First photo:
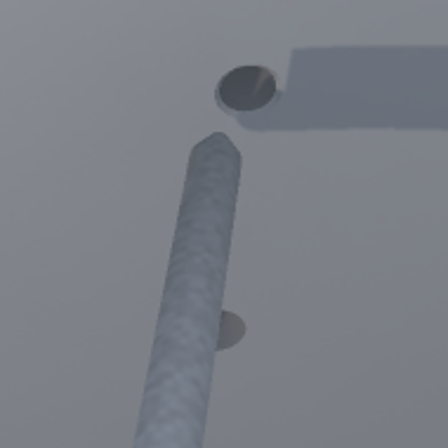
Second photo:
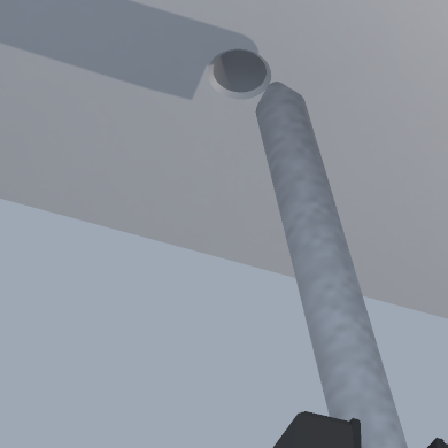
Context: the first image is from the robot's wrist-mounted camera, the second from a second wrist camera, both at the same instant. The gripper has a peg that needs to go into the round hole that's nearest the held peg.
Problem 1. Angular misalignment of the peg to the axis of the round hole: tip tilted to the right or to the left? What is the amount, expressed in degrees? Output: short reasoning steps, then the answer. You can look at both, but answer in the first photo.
Tip at (218, 139)
30 mm back along its center line: (172, 419)
If it were straight, that would be at (266, 422)
The difference has a component of 92.2 px to the left
At about 14.82 px/mm, that's 92.2 / 14.82 = 6.2 mm
Its rear end leans asin(6.2 / 30) = 12° that way, so its tip points to the right
Answer: 12° right

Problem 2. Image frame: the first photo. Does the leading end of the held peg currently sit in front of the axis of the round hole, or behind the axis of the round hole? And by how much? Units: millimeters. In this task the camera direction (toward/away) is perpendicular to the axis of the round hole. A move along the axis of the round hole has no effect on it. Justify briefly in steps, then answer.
The first photo: tip at (218, 139), round hole at (248, 92)
The second photo: tip at (275, 88), round hole at (239, 74)
Let g be the gap along the axis, d the offset away from the first photo's camera, and s the offset to the right in the first photo
s ≈ -3.3 mm
In the first photo it looks 3.5 mm out along the axis: 0.61 g + 0.79 d + 0.02 s = 3.5
In the second photo it looks 1.0 mm out along the axis: 0.62 g - 0.79 d - 0.02 s = 1.0
Solving: g = 3.7 mm, d = 1.7 mm
Answer: 1.7 mm behind

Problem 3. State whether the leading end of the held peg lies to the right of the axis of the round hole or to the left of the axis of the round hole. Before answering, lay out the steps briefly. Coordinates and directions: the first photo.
Tip at (218, 139), round hole at (248, 92)
Gap along the axis ≈ 3.7 mm
Pushed straight in, it lands at (214, 113)
Its miss has a component of 37.3 px to the left
Scale that way ≈ 11.16 px/mm
Offset = 37.3 / 11.16 = 3.3 mm
Answer: Left

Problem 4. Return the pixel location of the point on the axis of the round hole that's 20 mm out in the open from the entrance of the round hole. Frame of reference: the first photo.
(282, 251)

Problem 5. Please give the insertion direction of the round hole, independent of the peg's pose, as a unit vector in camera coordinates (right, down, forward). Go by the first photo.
[0.00, -0.67, 0.74]

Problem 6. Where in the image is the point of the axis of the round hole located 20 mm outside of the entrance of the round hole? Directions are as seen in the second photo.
(226, 227)

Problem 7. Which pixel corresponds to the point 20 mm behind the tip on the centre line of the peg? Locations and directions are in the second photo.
(321, 258)

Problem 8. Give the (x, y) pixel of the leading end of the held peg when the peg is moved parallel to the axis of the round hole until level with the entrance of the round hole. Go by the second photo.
(276, 64)

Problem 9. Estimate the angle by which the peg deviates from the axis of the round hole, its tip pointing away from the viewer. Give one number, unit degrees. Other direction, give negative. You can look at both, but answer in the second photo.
-3

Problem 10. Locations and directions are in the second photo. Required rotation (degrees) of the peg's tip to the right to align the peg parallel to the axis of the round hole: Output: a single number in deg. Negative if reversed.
+12
